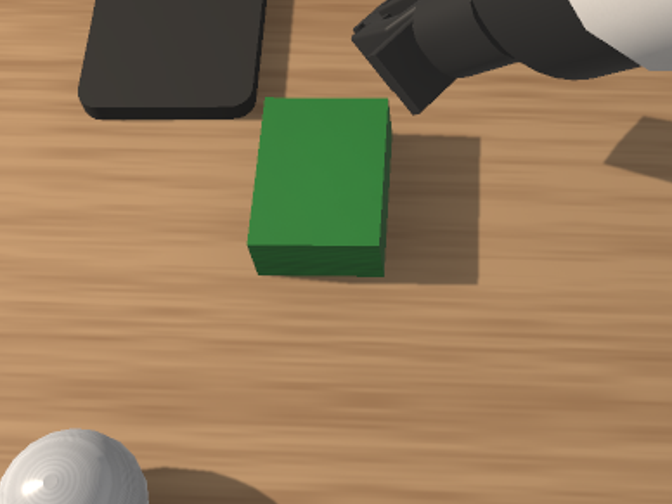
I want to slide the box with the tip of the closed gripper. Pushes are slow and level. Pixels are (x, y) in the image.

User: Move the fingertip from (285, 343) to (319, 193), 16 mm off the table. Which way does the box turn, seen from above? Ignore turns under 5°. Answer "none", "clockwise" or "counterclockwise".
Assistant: none
